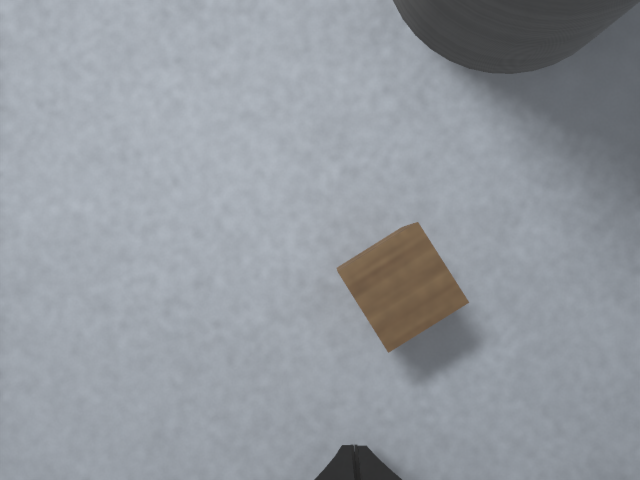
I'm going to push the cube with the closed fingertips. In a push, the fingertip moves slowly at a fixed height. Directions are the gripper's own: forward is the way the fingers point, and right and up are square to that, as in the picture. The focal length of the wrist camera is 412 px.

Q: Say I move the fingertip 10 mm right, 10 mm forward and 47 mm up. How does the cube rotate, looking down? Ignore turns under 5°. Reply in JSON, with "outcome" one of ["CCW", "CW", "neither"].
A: {"outcome": "neither"}

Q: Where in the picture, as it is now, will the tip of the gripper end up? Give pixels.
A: [385, 306]
